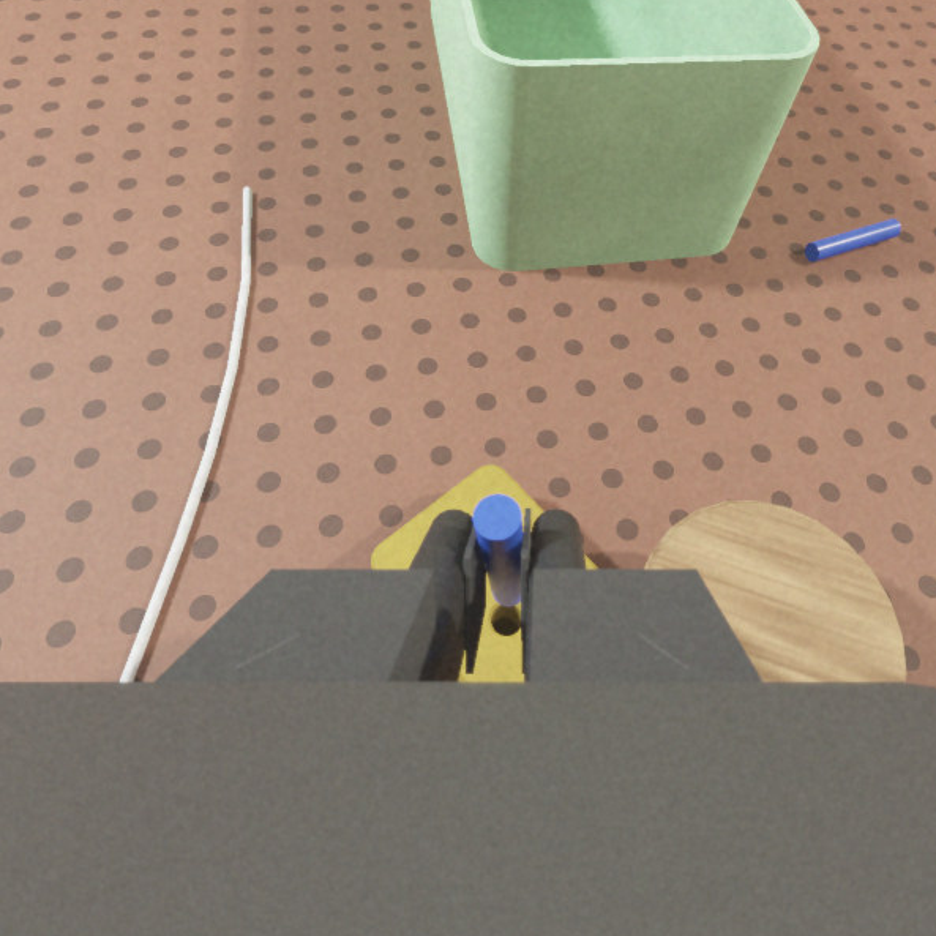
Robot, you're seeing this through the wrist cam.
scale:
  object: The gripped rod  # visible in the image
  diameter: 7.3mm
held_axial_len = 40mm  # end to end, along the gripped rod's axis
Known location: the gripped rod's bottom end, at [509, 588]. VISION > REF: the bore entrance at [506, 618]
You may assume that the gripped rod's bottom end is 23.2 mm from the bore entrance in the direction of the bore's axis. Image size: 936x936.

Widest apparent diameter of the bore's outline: 33 px
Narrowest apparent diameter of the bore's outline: 32 px
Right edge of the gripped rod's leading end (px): [527, 588]
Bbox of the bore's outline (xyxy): [490, 602, 522, 635]
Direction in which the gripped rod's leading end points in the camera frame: [0.00, 0.51, 0.86]
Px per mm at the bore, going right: 4.3
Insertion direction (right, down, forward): [-0.08, 0.51, 0.86]
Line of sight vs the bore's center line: 13 deg
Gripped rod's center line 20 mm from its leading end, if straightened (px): [513, 557]
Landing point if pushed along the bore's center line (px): [505, 615]
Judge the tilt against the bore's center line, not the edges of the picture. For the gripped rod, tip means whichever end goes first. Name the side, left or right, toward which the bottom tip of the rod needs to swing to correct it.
left
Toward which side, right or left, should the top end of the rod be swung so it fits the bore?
right
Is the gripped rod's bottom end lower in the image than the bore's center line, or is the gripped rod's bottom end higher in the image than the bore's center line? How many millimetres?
0.9 mm higher
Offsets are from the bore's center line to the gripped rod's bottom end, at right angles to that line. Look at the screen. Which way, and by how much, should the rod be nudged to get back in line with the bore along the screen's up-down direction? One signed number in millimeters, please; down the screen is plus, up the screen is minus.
+0.9 mm
